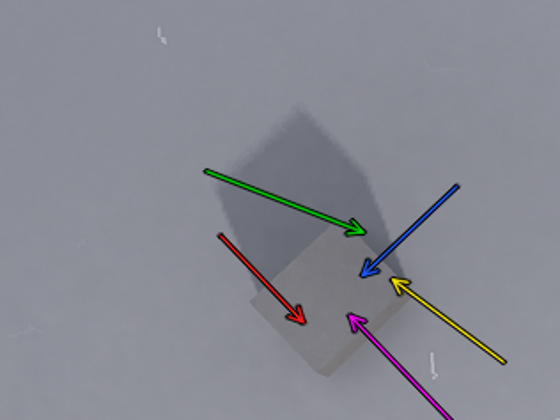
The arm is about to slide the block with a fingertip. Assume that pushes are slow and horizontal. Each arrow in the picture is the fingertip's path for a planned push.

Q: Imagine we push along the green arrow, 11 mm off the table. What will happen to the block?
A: It slides, and turns clockwise by about 30° (seen from above).
